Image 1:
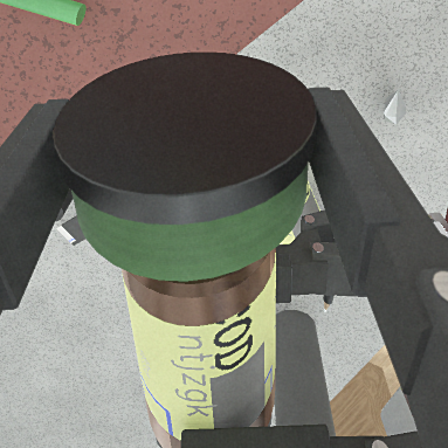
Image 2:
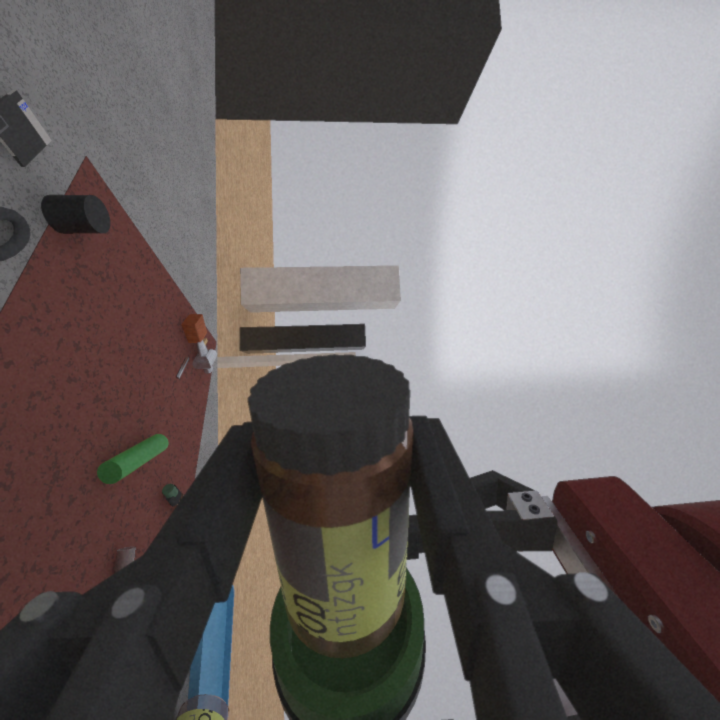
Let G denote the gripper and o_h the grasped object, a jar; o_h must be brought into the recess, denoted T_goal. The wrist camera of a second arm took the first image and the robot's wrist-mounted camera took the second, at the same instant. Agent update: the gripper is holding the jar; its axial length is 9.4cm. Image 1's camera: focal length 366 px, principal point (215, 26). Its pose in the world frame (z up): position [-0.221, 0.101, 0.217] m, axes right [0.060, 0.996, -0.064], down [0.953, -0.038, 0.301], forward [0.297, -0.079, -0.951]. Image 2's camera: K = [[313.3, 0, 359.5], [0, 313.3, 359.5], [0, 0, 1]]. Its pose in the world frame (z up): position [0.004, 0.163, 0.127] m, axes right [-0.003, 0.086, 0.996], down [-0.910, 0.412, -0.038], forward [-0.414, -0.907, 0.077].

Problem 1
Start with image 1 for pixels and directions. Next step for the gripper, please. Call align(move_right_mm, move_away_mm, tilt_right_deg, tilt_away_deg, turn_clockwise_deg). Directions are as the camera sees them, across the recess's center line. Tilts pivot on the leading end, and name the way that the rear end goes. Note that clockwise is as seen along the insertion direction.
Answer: align(0.0, -0.1, 0, 0, 0)
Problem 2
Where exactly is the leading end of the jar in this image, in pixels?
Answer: (196, 213)
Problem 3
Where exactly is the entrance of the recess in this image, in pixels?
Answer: (193, 172)
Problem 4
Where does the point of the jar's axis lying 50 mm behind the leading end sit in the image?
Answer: (205, 324)
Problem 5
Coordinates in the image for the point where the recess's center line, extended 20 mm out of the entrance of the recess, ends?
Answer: (197, 224)
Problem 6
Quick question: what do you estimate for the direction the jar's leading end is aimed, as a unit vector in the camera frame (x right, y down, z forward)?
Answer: [-0.05, -0.95, -0.32]
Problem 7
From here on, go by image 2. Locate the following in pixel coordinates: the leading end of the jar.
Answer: (345, 585)
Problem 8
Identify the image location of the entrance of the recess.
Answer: (347, 608)
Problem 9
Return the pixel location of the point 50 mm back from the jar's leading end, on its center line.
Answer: (338, 496)
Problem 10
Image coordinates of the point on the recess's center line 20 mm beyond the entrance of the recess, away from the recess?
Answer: (344, 579)
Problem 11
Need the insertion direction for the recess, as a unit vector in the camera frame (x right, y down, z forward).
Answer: [0.03, 0.92, 0.40]
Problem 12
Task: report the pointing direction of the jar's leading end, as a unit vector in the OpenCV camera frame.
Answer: [0.03, 0.91, 0.41]
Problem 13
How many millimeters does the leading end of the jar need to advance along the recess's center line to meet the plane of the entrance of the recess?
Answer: 15.5 mm
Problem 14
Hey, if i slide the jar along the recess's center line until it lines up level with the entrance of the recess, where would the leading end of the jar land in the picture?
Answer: (347, 608)
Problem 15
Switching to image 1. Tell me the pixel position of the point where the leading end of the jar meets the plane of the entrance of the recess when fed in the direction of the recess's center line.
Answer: (193, 172)
